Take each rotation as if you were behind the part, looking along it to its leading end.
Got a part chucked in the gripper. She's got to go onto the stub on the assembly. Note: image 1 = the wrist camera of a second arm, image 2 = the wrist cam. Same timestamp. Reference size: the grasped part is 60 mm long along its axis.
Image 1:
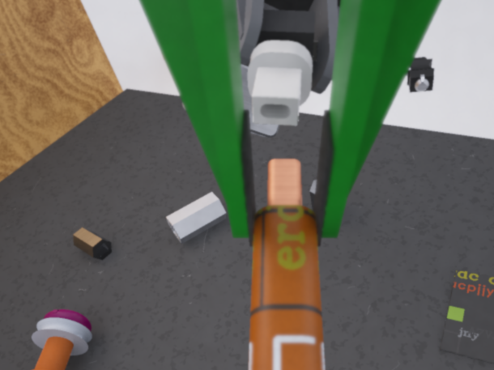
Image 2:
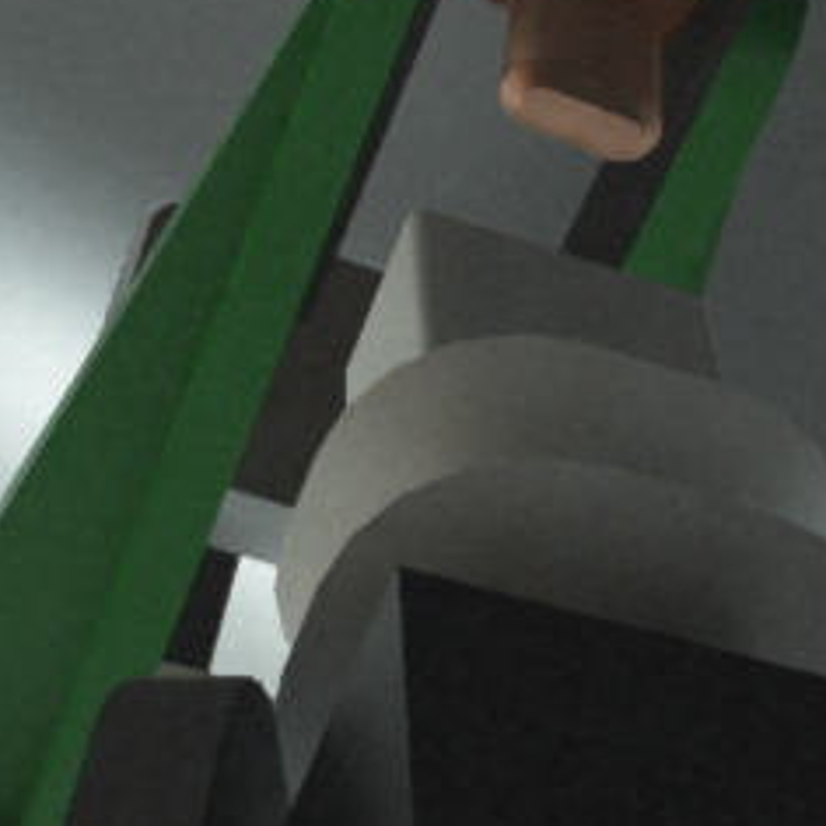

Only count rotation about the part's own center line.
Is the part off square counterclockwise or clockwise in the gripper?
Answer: clockwise
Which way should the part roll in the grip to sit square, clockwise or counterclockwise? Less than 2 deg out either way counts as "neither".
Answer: counterclockwise
